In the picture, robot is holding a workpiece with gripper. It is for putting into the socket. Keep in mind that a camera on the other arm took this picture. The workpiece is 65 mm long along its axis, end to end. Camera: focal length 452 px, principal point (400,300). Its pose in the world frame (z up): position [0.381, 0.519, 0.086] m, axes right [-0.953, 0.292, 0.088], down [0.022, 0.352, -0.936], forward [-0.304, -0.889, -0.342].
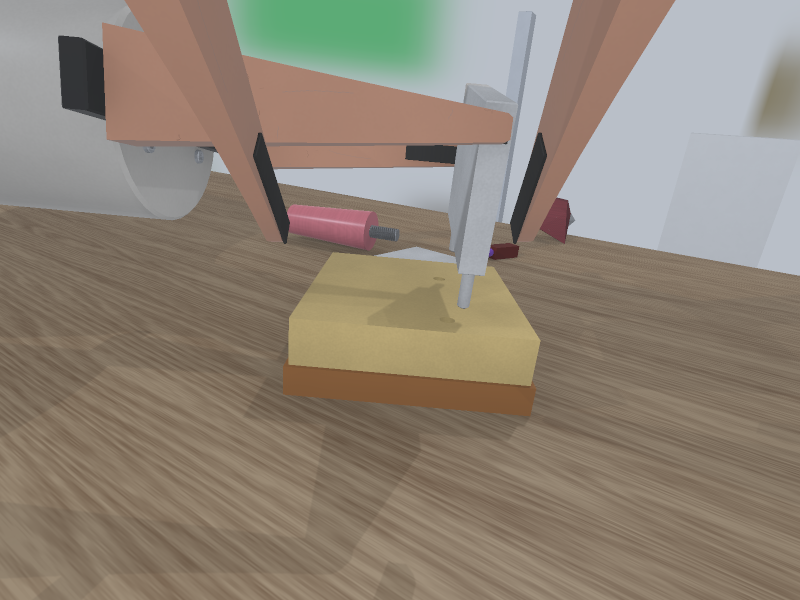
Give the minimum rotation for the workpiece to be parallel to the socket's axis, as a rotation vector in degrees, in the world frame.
[9, -3, 0]
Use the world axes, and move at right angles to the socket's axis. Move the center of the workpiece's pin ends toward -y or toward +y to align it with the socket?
-y
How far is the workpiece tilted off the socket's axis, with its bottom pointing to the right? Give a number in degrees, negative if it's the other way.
-1
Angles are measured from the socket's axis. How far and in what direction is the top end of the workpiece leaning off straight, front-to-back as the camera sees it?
10° toward the camera
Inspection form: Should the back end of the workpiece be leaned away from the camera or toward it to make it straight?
The back end should be leaned 10° away from the camera.
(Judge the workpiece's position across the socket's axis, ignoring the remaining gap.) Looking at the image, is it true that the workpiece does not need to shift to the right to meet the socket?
Yes
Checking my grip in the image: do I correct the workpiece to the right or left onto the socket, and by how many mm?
Left, 5 mm
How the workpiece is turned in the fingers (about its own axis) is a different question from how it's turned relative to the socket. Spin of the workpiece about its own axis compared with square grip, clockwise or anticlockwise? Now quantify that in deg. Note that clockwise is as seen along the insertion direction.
0°
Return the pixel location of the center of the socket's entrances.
(442,296)
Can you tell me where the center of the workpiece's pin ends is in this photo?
(457,275)
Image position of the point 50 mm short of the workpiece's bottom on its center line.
(479,141)
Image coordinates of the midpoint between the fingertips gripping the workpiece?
(487,146)
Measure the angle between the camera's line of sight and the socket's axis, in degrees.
71°
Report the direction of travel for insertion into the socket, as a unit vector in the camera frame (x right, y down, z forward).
[-0.09, 0.94, 0.34]
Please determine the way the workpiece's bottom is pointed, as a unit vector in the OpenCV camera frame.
[-0.08, 0.86, 0.50]
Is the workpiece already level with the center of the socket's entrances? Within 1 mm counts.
no
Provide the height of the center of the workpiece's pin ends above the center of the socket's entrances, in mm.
9 mm
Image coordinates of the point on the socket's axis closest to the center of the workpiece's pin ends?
(445,274)
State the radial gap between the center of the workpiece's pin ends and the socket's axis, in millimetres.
5 mm
